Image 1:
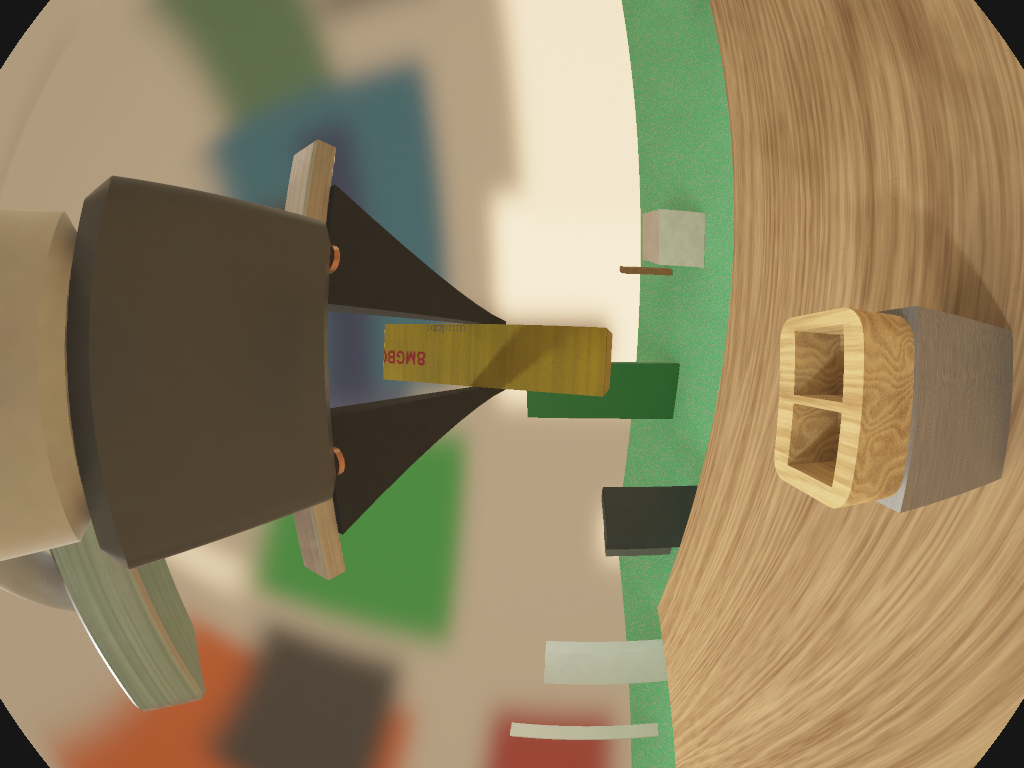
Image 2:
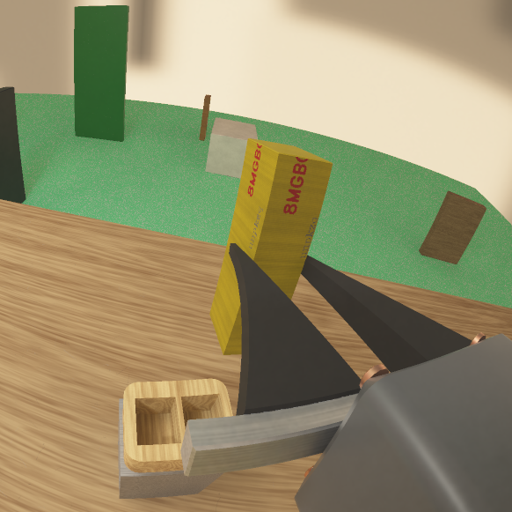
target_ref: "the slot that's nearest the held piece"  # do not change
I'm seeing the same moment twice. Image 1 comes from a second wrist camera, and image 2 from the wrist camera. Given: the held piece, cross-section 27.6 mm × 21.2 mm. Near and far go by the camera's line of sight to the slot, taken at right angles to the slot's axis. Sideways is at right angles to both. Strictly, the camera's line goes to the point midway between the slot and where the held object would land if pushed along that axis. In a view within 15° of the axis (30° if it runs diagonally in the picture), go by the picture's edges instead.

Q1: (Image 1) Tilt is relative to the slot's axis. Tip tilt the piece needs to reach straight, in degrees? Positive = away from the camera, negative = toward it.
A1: +10°
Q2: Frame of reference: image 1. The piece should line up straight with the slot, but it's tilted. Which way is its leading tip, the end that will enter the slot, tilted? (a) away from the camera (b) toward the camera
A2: b
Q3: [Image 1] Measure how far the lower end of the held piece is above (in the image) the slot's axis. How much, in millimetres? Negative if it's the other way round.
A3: -1
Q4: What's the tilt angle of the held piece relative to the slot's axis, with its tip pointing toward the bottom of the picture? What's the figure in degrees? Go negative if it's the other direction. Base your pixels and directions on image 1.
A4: +3
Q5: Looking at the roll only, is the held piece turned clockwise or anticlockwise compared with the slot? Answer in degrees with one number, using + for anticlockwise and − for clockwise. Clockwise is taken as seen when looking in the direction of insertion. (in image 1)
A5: -1
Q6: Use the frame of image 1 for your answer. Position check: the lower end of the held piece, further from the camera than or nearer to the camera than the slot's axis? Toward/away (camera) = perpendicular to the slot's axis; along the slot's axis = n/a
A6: further
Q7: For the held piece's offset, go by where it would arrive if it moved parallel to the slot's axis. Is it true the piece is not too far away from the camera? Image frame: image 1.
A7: No
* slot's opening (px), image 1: [817, 363]
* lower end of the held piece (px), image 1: [608, 361]
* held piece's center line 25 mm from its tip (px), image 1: [538, 357]
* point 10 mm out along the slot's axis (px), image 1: [798, 362]
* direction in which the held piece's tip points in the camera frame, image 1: [0.95, 0.07, -0.31]
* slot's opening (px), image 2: [204, 417]
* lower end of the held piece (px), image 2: [237, 333]
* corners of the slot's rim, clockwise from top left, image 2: [180, 396], [219, 393], [228, 437], [187, 442]
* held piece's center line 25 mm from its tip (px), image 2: [253, 287]
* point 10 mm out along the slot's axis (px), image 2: [207, 411]
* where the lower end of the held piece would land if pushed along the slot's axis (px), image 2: [201, 409]
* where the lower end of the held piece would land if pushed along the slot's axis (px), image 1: [809, 366]
